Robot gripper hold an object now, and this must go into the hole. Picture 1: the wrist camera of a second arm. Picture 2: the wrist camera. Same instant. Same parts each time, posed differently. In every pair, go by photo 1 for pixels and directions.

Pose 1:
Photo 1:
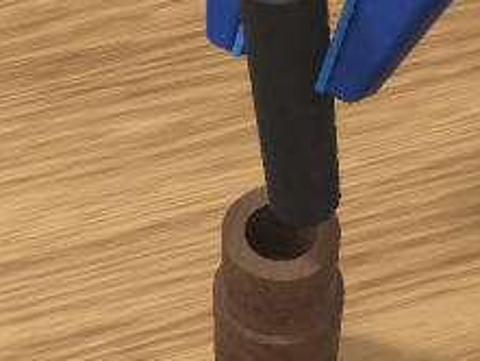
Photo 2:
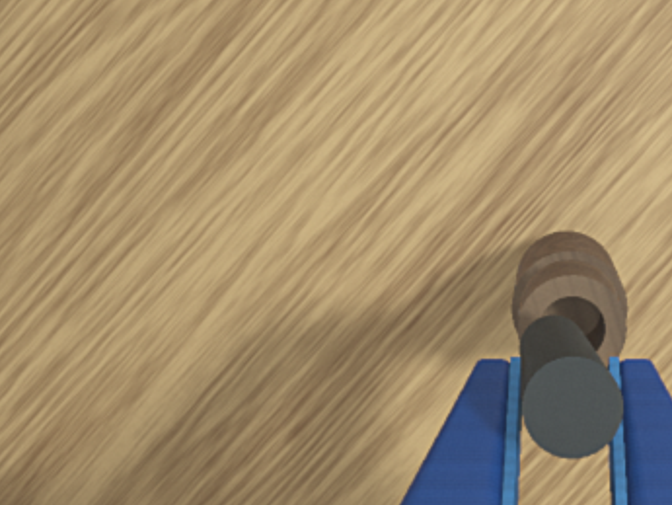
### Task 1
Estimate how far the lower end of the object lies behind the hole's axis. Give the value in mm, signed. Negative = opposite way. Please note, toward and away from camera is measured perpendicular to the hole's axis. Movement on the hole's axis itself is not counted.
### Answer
-1.2
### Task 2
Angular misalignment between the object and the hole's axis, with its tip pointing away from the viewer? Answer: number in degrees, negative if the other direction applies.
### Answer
6
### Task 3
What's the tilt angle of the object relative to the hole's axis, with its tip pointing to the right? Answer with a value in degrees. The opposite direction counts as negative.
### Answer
5
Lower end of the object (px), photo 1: [304, 196]
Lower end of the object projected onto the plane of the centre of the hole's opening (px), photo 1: [301, 237]

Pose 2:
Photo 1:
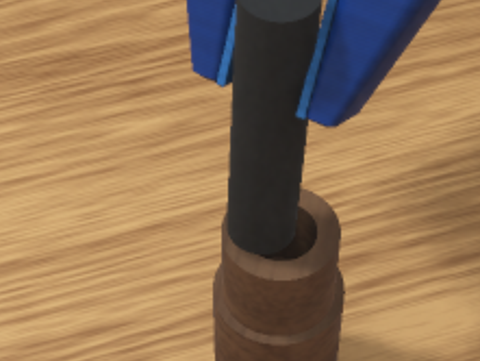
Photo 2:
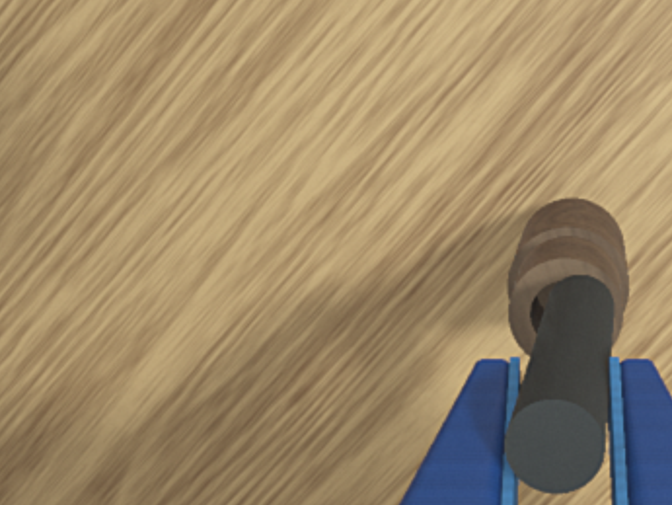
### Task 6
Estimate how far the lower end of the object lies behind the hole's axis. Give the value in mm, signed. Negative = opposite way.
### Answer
-0.6
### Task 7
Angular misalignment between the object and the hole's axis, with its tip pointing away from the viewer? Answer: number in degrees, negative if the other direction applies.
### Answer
1
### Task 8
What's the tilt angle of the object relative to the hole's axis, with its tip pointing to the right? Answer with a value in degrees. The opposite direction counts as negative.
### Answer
-2
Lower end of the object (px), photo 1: [261, 226]
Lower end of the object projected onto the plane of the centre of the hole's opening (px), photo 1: [261, 233]

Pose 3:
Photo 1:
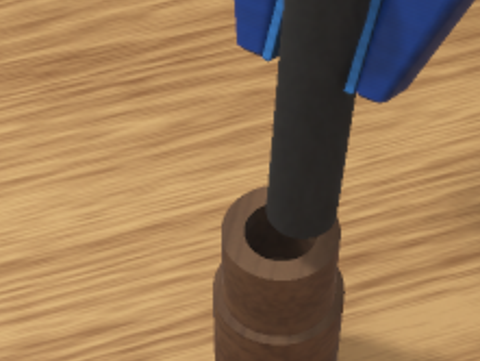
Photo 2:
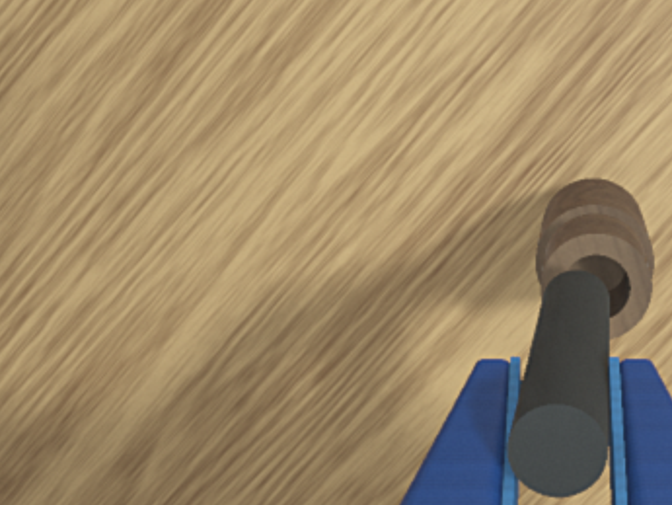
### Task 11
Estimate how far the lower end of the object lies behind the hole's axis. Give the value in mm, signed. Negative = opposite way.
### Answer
-1.7
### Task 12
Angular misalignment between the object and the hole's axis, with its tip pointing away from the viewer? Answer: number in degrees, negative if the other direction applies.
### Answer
0
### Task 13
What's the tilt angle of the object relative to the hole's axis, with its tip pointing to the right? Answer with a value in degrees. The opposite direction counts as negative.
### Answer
-2
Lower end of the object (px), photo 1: [301, 210]
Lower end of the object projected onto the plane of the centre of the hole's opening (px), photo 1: [299, 239]
